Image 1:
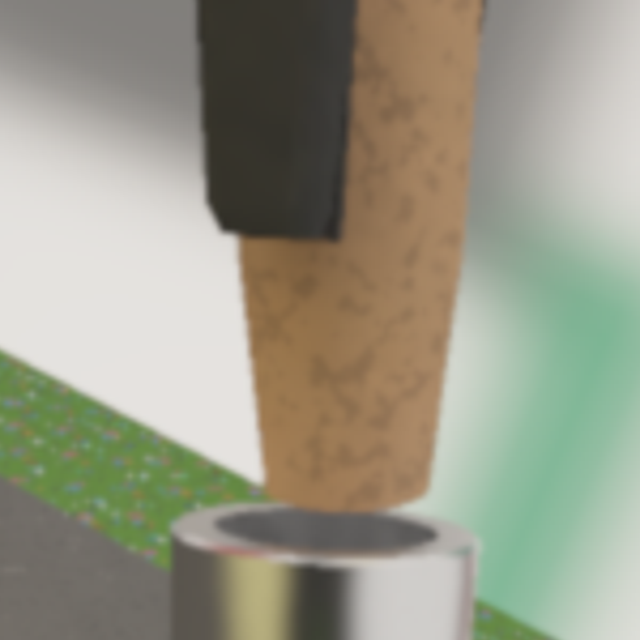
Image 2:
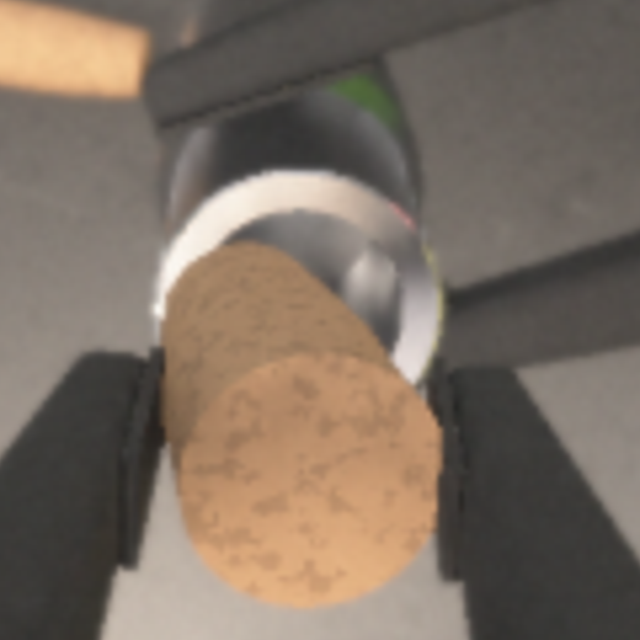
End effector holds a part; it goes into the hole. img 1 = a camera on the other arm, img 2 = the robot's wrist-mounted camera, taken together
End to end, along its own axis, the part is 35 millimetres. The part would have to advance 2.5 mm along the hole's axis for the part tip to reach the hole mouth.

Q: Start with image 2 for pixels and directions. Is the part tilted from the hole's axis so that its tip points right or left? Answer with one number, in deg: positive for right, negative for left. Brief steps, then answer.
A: Tip at [241, 321]
30 mm back along its center line: [302, 457]
If it were straight, that would be at [238, 458]
The difference has a component of 64.1 px right
At about 15.07 px/mm, that's 64.1 / 15.07 = 4.3 mm
Its tail end leans asin(4.3 / 30) = 8° that way, so its tip points left
Answer: -8
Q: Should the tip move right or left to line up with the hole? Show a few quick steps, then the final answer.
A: Tip at [241, 321], hole at [297, 312]
Gap along the axis ≈ 2.5 mm
Pushed straight in, it lands at [242, 312]
Its miss has a component of 55.8 px left
Scale that way ≈ 12.17 px/mm
Offset = 55.8 / 12.17 = 4.6 mm
Answer: right
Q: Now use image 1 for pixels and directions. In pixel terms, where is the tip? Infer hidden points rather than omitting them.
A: [346, 486]
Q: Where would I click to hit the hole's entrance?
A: [325, 528]
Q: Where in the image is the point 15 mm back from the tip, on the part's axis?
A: [349, 287]
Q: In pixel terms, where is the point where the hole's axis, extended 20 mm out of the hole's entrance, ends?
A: [340, 249]
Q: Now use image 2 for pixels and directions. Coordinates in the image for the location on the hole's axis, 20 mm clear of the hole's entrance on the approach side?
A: [303, 394]
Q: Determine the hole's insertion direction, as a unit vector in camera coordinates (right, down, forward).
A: [0.00, -0.33, 0.94]
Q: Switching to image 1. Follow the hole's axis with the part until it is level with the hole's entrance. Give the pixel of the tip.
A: [344, 519]
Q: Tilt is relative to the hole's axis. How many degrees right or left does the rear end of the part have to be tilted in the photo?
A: 3° right.
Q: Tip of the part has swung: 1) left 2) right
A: 2
